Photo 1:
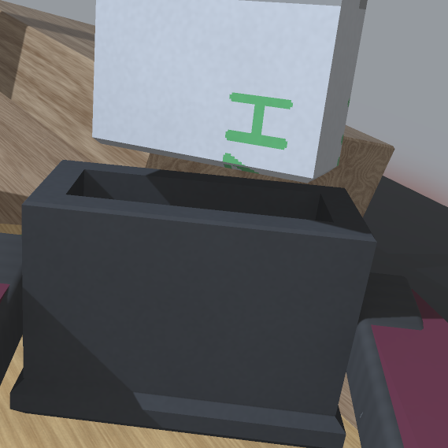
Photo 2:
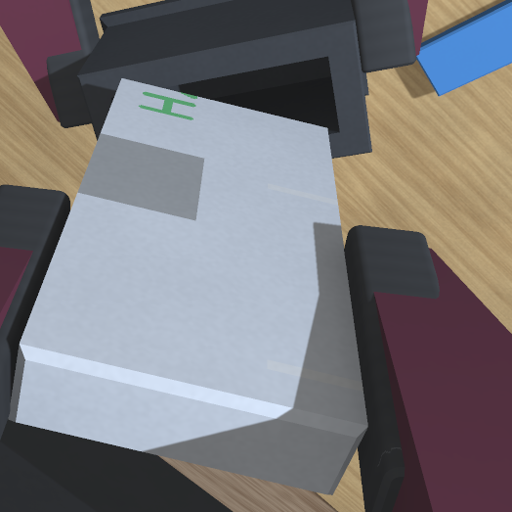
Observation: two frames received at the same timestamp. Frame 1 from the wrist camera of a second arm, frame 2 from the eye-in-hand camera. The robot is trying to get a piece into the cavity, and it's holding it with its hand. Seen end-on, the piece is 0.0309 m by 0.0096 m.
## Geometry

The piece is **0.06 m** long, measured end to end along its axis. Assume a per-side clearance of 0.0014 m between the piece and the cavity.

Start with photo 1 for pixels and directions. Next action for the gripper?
Swing the piece's back end 2° nearer to the camera, pivoting on its leading end. Roll it 26° anticlockwise, as seen from its back end. Then slide it straight in.
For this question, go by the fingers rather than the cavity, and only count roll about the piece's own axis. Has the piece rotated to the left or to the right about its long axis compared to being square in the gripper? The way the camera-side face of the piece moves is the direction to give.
Left
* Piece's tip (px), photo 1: [209, 157]
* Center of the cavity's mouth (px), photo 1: [199, 193]
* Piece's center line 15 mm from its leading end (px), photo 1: [221, 34]
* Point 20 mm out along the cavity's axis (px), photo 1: [217, 34]
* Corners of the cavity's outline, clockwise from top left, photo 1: [84, 169], [320, 193], [333, 222], [65, 194]
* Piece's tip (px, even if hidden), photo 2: [217, 129]
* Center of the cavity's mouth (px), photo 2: [224, 114]
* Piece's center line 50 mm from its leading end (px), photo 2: [190, 354]
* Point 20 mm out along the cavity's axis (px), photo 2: [214, 173]
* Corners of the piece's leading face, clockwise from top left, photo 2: [127, 82], [319, 129], [303, 174], [117, 129]
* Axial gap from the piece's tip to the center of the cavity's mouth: 5.0 mm
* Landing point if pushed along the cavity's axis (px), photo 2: [219, 116]
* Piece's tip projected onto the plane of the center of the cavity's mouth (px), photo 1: [205, 194]
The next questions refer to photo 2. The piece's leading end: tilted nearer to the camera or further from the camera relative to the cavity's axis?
Nearer
